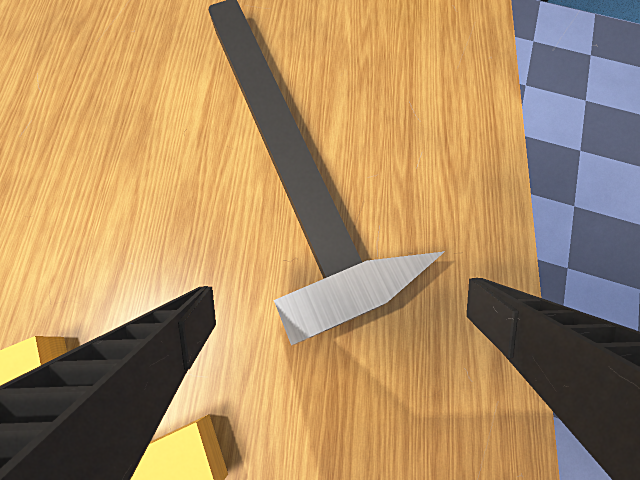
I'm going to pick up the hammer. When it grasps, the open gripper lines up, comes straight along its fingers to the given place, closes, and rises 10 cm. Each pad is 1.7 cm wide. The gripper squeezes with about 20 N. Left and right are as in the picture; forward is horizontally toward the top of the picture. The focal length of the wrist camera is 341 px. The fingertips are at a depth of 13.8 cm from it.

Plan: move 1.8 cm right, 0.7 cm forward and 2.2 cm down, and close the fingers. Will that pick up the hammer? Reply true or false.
false

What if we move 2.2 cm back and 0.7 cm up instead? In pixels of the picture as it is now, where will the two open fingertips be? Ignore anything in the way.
(203, 366) and (482, 356)

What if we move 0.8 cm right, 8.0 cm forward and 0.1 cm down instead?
(247, 134) and (461, 129)

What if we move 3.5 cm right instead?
(300, 305) and (552, 297)

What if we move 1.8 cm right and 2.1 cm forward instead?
(262, 254) and (503, 247)

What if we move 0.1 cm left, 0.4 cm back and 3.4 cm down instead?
(232, 321) and (438, 314)

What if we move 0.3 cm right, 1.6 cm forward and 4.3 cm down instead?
(245, 284) and (435, 278)

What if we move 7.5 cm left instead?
(26, 305) and (282, 297)

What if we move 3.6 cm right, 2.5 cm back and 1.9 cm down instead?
(306, 367) and (538, 359)
